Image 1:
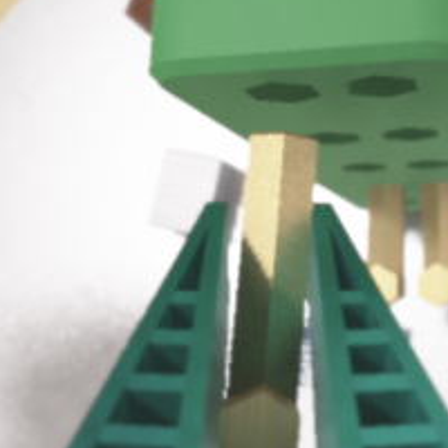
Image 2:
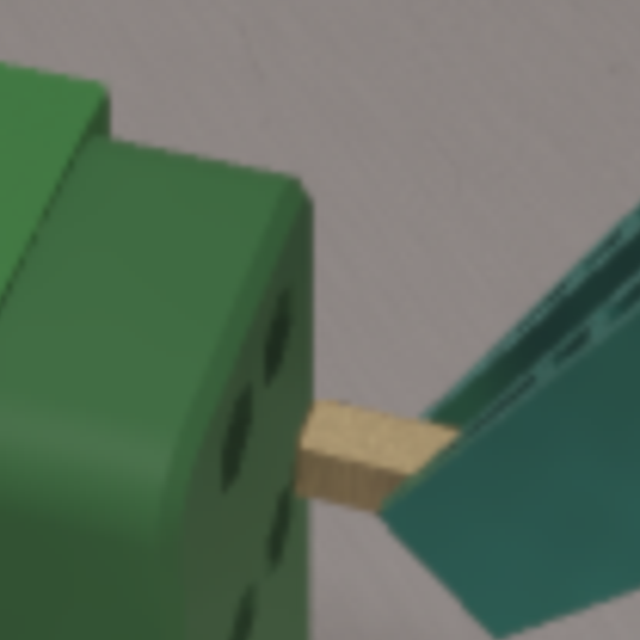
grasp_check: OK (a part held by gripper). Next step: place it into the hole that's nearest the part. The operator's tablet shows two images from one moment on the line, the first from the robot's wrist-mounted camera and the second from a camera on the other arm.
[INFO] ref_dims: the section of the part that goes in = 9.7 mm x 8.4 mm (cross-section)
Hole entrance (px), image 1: (282,93)
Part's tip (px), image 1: (283,138)
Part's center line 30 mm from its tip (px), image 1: (263,377)
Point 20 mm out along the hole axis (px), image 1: (278,247)
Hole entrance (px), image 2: (236,439)
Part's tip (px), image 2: (306,445)
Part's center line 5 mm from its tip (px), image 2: (361,458)
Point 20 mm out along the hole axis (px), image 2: (459,490)
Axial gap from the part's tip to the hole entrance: 6 mm
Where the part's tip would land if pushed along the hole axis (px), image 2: (237,429)
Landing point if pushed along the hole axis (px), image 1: (284,91)
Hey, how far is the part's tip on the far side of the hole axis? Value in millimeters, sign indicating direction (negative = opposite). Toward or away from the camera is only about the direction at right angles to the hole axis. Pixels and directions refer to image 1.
-1
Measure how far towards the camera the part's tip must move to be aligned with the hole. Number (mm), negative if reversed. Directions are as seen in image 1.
-1
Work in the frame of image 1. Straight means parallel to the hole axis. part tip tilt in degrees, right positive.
3.0
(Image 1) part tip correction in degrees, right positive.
-3.0
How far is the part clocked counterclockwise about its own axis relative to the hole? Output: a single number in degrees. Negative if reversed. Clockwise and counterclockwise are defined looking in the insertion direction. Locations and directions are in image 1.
-17.7
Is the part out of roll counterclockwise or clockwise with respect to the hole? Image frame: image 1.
Clockwise
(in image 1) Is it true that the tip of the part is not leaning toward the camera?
Yes
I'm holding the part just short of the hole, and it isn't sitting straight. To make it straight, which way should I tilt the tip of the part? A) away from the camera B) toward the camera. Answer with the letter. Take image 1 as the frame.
B
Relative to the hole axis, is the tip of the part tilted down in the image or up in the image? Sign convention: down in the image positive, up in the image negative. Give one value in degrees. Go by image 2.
-0.3
